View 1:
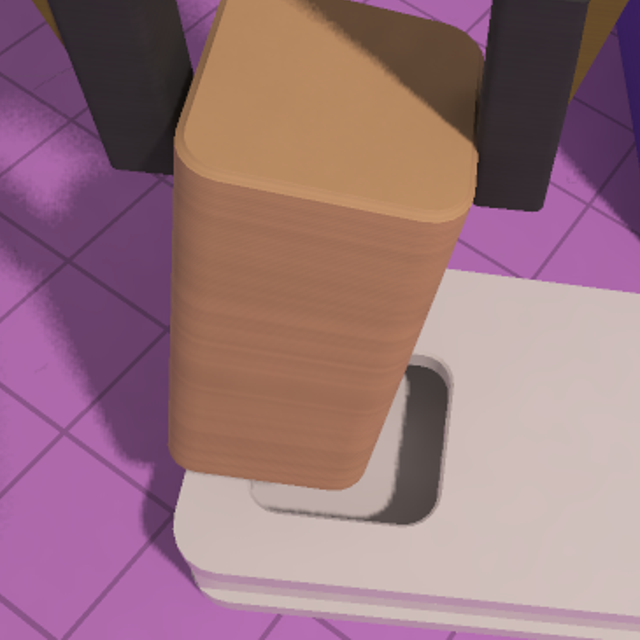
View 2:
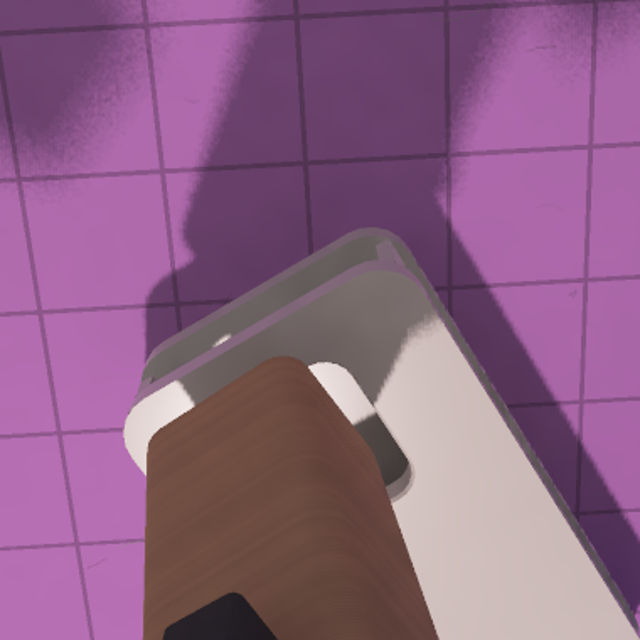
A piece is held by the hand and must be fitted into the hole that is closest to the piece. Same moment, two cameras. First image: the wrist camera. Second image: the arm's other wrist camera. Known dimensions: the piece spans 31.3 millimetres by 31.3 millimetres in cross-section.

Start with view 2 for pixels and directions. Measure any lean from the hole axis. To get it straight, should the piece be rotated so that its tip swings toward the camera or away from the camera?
Away from the camera
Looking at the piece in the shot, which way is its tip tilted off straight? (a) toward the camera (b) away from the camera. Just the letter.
a
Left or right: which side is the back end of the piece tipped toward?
Right
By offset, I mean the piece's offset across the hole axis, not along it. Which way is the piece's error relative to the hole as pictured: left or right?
Left
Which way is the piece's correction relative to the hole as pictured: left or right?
Right
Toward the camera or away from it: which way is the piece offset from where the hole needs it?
Toward
